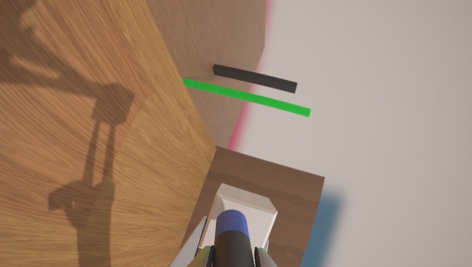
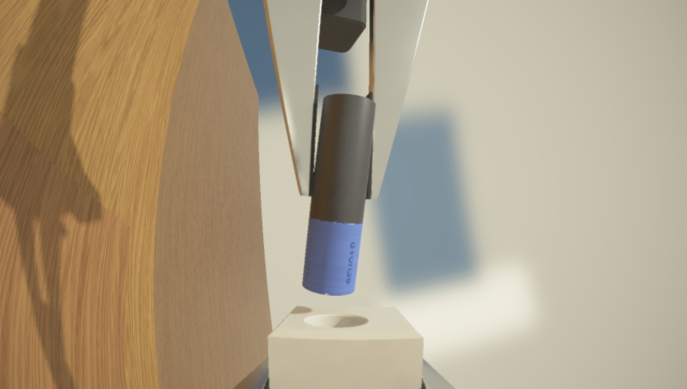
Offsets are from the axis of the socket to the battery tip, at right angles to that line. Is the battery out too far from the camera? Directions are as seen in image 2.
Yes
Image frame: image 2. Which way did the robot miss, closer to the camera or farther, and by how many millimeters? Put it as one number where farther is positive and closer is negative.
+13 mm
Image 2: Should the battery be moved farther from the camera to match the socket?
No
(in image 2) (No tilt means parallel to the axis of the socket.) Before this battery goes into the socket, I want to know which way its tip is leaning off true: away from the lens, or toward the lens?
Away from the lens
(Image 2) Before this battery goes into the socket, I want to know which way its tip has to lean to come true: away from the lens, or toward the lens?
Toward the lens
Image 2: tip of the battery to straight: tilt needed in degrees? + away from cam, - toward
-10°
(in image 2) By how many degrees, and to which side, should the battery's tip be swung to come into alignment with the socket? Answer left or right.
6 degrees, right
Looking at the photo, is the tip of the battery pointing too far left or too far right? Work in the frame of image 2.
It's pointing too far left.
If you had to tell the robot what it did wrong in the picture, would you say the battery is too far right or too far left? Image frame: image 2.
I'd say it's too far left.
